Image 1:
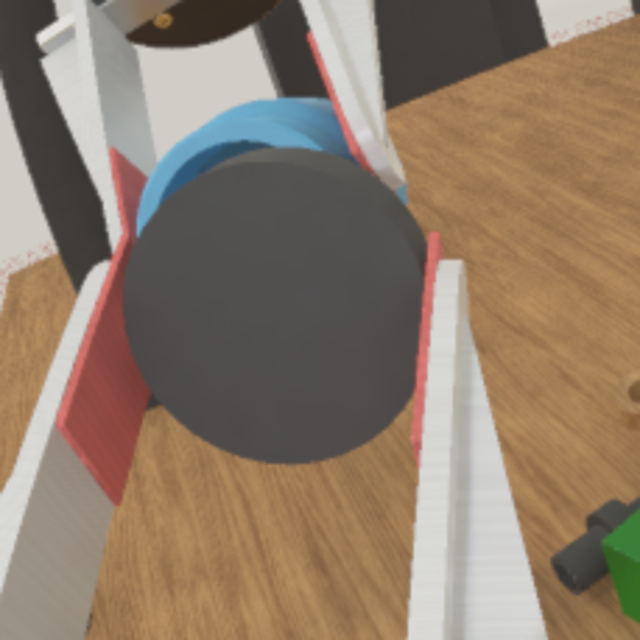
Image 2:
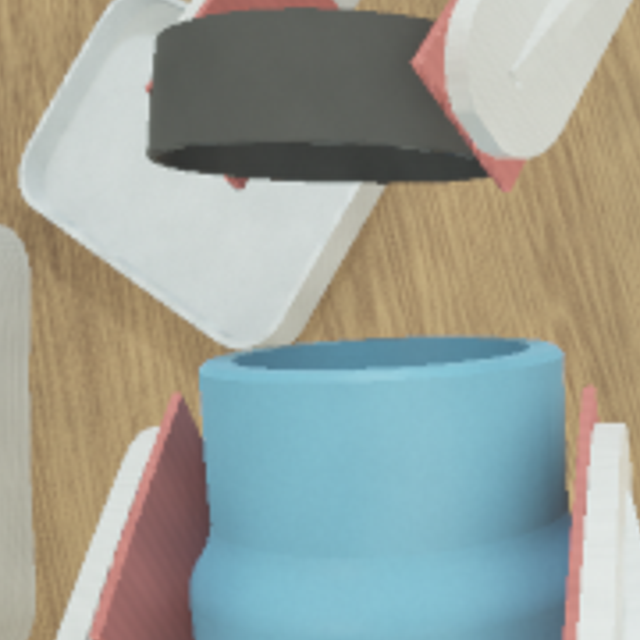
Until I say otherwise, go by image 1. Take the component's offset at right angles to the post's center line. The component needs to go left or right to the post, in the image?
Left
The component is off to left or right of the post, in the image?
Right
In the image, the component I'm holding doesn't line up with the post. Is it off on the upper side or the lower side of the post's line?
lower
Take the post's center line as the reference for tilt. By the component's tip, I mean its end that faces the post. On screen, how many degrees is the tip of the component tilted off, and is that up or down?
5°, up
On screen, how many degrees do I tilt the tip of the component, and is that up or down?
5°, down
